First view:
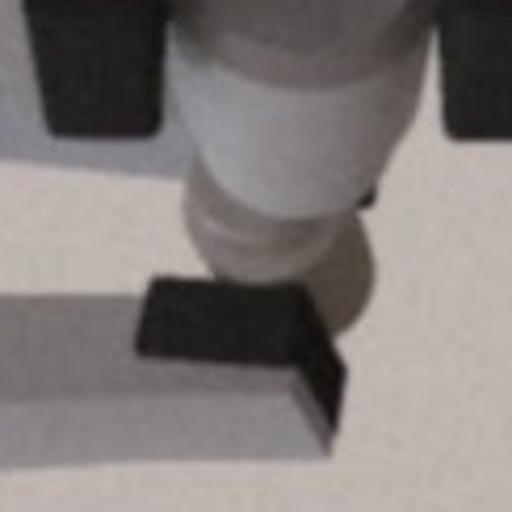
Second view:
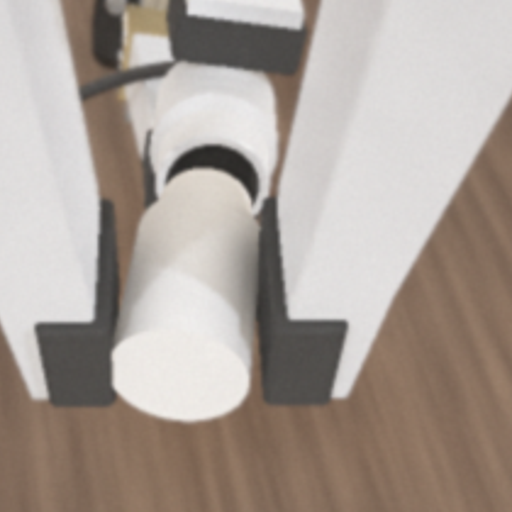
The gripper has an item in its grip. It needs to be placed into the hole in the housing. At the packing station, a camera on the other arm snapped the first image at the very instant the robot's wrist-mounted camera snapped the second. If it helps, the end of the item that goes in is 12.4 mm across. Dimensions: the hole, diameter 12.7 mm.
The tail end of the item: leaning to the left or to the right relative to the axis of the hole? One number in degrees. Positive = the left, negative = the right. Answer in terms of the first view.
-9

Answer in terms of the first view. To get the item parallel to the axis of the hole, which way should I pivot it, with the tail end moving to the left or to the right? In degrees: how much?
Left, 9 degrees

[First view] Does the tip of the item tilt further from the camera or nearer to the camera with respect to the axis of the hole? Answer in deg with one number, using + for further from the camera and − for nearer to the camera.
-3

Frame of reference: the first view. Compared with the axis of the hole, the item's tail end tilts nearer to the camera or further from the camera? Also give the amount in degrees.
Further, 3 degrees

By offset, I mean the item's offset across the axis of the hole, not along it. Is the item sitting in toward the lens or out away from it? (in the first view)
out

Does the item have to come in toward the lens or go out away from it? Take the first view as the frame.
in
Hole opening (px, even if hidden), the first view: (297, 128)
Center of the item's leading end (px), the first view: (252, 170)
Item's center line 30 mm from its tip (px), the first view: (299, 272)
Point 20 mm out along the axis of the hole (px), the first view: (293, 221)
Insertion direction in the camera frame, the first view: [0.01, -0.51, -0.86]
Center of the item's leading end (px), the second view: (206, 203)
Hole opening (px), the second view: (212, 186)
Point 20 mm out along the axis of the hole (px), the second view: (209, 265)
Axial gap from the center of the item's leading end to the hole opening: 11.5 mm
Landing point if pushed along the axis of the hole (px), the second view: (207, 161)
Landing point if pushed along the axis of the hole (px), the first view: (251, 113)

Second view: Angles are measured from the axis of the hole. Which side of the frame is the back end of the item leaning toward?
Left
